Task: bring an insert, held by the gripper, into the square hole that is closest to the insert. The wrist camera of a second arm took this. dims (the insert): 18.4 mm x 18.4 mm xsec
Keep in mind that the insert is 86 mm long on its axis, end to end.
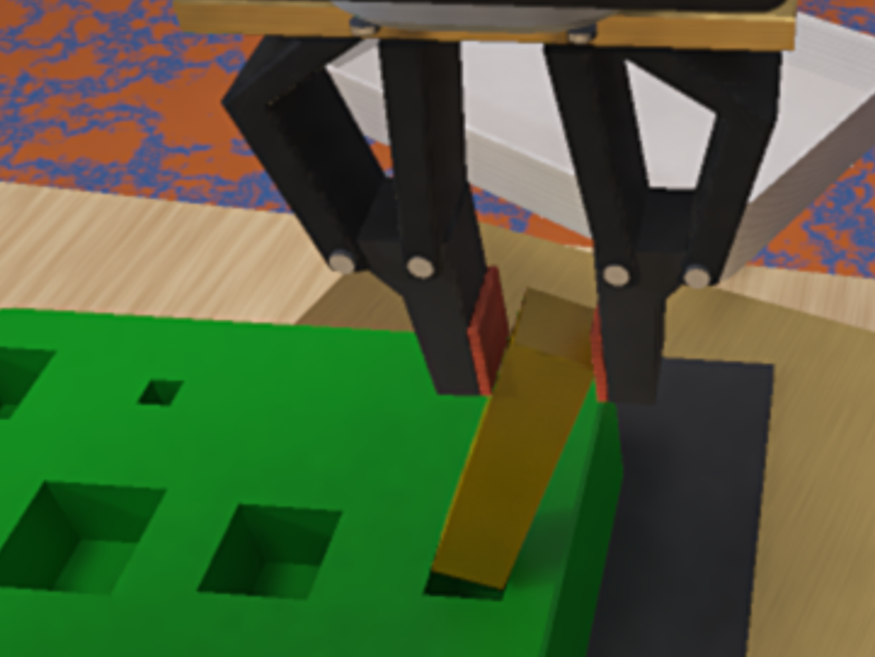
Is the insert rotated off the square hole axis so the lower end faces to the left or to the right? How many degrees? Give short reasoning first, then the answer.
Lower end at [474, 551]
50 mm back along its center line: [520, 432]
If it were straight, that would be at [440, 418]
The difference has a component of 73.7 px to the right
At about 4.44 px/mm, that's 73.7 / 4.44 = 16.6 mm
Its tail end leans asin(16.6 / 50) = 19° that way, so its lower end points to the left
Final answer: Left, 19 degrees

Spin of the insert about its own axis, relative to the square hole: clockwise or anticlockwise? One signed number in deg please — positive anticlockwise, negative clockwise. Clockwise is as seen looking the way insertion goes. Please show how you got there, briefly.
Across its lower end, its midline runs from [441, 542] to [506, 560]
Matched to the square hole, that would run from [442, 541] to [506, 561]
So it's rolled about 2° anticlockwise
Final answer: 2

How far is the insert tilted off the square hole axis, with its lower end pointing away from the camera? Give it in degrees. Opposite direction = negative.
9

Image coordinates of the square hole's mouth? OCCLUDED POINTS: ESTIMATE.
[472, 565]

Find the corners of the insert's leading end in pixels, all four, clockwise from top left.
[449, 516], [513, 534], [500, 587], [434, 569]

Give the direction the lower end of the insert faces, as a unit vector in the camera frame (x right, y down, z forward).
[-0.36, 0.63, 0.69]

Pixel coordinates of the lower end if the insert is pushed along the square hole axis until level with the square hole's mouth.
[477, 562]
